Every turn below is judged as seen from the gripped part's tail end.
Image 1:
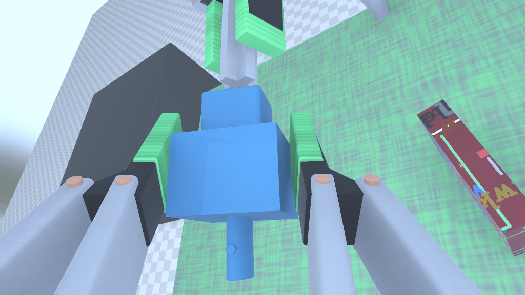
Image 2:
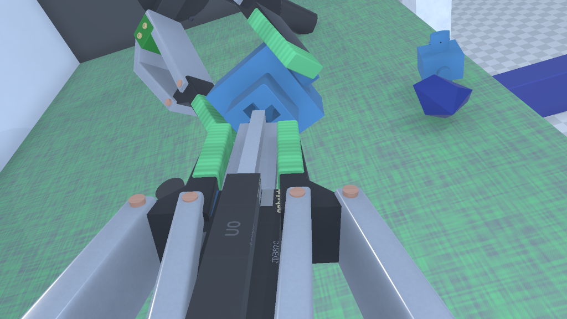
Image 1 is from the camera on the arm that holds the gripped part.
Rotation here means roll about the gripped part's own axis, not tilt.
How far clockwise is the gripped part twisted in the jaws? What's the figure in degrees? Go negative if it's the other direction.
-13
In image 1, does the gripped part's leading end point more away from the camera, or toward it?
away
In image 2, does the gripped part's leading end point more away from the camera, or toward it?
toward
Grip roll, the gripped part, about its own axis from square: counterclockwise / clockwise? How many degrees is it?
counterclockwise, 13 degrees
